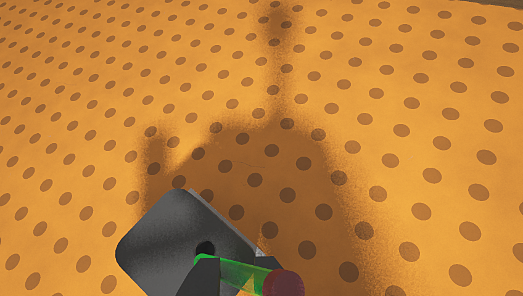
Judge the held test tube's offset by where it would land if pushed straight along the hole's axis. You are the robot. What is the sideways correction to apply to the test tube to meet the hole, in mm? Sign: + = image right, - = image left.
-2.3 mm
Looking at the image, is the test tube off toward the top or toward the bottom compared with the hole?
It's off toward the bottom of the image.
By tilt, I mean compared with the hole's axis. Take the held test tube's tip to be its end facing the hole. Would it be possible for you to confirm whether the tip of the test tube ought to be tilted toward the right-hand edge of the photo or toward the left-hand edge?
It ought to be tilted toward the right-hand edge.
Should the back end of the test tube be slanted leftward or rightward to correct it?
It should be slanted leftward.
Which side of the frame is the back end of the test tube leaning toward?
Right
